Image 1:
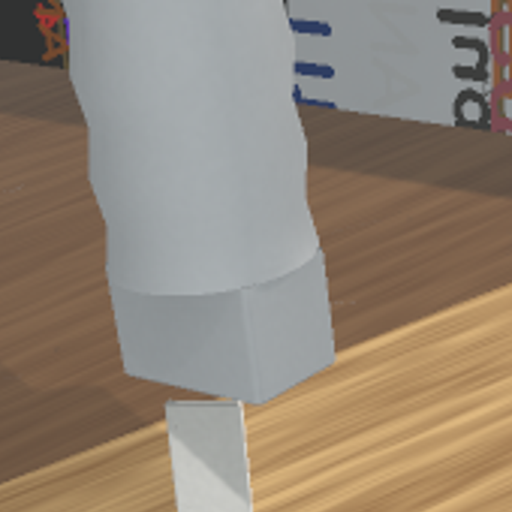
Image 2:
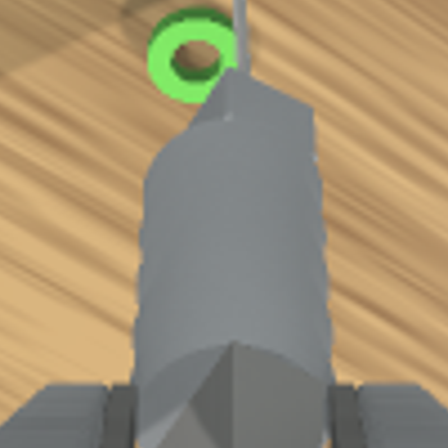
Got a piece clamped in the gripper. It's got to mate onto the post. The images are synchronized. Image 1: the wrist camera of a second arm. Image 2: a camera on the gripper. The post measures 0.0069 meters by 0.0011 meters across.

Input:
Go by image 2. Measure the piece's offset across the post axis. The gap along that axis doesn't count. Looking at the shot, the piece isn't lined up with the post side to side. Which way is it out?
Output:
Left

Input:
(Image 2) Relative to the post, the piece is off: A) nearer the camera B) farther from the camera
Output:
B

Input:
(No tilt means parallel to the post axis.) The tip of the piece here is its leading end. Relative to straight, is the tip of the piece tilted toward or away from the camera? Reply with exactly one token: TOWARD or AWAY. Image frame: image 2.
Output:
AWAY

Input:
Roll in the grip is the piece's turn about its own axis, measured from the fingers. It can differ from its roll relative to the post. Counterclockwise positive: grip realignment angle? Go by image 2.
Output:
+30°

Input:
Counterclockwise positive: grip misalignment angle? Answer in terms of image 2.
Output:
-30°

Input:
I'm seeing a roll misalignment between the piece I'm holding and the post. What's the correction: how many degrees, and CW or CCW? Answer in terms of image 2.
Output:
30° CCW

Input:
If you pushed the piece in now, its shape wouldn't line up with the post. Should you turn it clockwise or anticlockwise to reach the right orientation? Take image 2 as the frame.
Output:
Turn it anticlockwise.

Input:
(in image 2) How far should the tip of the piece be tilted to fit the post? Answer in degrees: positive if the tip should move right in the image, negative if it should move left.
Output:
-2°
